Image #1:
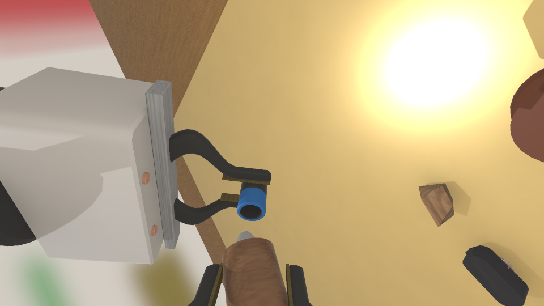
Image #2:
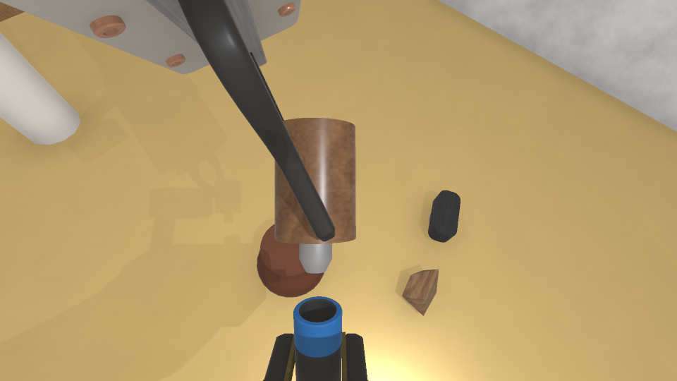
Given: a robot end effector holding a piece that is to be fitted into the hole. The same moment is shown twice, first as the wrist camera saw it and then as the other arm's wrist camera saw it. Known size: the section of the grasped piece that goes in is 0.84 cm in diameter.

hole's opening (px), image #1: (251, 212)
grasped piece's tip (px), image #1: (244, 235)
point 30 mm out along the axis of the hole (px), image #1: (243, 276)
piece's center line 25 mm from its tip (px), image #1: (256, 296)
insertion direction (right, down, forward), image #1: [0.03, -0.60, 0.80]
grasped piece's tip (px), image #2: (315, 271)
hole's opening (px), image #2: (317, 309)
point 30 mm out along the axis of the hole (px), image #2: (316, 205)
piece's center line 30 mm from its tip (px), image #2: (315, 156)
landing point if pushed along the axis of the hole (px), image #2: (316, 313)
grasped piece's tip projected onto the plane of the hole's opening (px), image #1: (248, 211)
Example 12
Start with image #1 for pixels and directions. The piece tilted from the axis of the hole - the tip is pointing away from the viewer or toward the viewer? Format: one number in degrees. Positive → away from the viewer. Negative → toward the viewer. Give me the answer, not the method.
0
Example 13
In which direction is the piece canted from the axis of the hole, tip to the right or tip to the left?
left
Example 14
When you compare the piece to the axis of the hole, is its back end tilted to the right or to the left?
right
